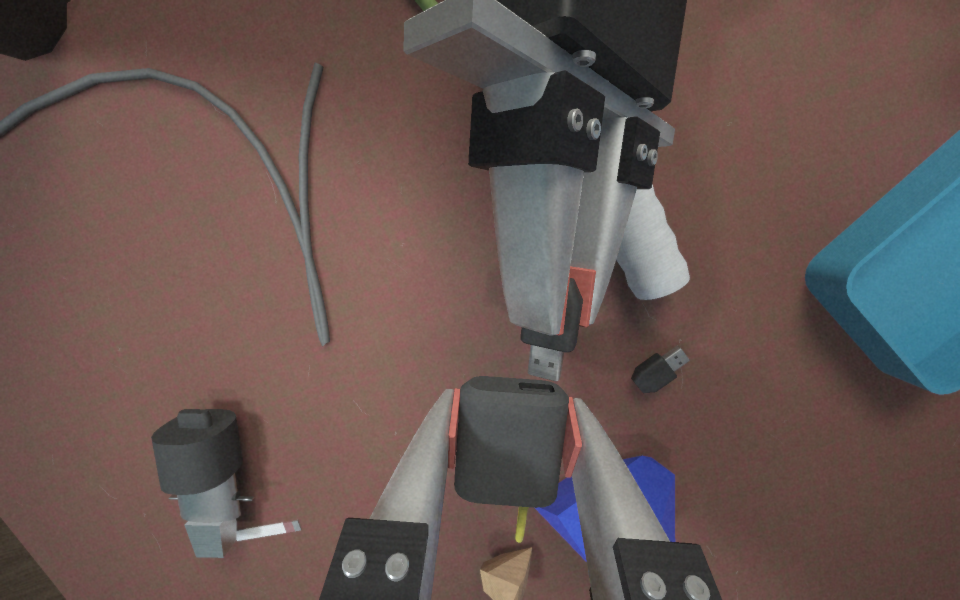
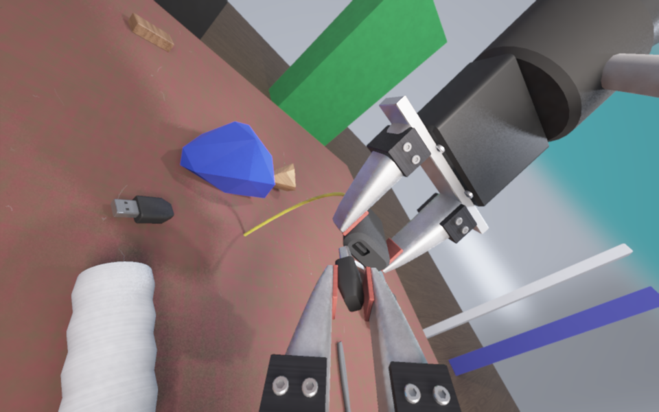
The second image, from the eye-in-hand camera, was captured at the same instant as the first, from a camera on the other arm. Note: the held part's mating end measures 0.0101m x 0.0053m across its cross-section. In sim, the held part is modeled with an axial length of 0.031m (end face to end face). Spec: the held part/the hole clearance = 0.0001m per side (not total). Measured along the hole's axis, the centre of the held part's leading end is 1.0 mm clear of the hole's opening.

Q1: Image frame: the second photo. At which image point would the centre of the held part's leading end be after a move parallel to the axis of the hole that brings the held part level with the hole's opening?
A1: (345, 252)

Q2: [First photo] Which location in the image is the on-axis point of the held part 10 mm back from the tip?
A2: (547, 345)

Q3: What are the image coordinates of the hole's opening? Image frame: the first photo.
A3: (536, 387)

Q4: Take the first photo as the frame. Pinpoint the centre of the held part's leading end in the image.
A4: (544, 374)

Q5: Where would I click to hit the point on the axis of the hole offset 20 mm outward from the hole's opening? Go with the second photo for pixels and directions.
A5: (363, 279)

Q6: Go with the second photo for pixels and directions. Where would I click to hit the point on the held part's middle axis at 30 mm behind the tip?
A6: (352, 301)

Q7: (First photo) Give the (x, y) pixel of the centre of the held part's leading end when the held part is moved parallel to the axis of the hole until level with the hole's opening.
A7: (543, 377)

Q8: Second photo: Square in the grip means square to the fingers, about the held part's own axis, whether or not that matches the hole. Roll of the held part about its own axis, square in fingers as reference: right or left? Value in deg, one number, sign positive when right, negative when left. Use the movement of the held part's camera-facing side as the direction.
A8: -22

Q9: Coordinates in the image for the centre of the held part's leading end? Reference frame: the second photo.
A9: (345, 253)

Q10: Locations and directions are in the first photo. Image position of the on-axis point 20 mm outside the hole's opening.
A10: (543, 322)

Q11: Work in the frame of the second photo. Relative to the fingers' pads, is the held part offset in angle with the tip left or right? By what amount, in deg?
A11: left, 4°

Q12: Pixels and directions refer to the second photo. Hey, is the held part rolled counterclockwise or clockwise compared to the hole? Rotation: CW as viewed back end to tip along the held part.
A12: clockwise

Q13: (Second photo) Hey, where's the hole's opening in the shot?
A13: (361, 249)

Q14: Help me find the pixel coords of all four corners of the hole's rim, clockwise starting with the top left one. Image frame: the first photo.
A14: (518, 382), (552, 384), (555, 392), (519, 390)

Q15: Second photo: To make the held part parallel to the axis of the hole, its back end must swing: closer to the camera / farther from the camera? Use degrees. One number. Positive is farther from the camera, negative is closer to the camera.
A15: 3

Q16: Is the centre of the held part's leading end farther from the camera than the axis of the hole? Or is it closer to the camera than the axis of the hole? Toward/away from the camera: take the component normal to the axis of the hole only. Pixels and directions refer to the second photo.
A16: farther

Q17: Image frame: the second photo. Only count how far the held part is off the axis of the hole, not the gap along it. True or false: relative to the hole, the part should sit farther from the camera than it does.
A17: False
